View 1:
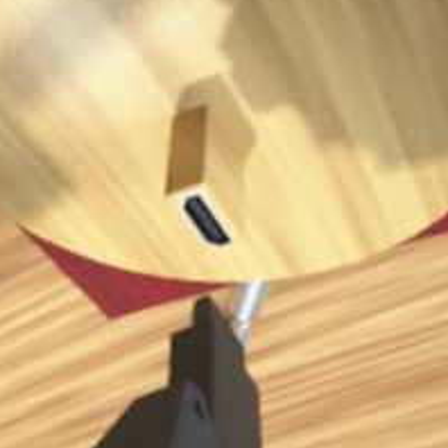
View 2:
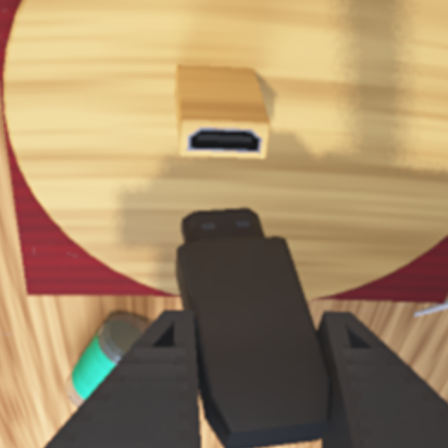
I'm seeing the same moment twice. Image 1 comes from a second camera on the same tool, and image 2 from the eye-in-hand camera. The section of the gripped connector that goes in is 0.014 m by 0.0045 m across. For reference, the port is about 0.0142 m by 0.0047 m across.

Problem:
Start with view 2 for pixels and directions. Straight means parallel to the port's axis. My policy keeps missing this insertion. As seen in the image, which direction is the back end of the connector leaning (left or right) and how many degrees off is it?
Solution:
Right, 6 degrees
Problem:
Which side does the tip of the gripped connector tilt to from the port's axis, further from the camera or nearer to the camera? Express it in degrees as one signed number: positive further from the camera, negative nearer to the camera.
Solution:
-8
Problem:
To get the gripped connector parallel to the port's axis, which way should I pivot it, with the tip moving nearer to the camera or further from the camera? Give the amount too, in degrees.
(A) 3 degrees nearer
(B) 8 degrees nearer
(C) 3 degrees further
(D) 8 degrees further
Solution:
D
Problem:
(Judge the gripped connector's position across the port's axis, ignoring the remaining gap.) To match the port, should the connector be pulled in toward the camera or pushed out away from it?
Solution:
Pulled in
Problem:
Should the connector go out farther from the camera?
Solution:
No
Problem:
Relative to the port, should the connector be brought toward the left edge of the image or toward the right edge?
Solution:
It should be brought toward the right edge.
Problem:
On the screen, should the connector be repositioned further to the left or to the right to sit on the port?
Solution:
It should be repositioned further to the right.
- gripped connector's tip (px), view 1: (215, 324)
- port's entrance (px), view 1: (205, 222)
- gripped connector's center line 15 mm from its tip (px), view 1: (216, 388)
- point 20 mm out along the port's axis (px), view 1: (200, 301)
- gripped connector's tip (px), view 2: (219, 217)
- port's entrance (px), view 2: (225, 140)
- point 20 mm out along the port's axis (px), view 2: (235, 198)
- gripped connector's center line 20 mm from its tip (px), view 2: (243, 304)
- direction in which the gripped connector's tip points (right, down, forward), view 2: [-0.12, -0.84, 0.52]
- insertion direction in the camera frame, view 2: [0.00, -0.78, 0.63]
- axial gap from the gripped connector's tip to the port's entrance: 23.6 mm
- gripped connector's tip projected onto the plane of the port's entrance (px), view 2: (209, 146)
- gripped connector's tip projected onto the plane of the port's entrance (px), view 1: (220, 229)
